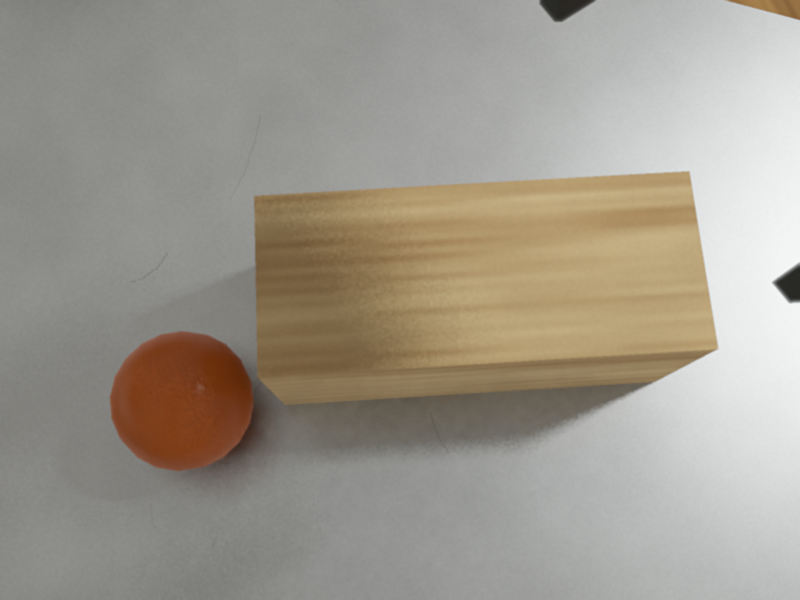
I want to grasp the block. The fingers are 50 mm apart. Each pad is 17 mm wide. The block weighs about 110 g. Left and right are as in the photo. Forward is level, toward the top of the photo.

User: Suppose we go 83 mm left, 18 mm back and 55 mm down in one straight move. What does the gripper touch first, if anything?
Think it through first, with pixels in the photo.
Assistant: Path of the gripper's tip: (700, 120) to (214, 320)
Height above the table: 107 mm to 52 mm
Nothing is in the way.
Answer: Nothing
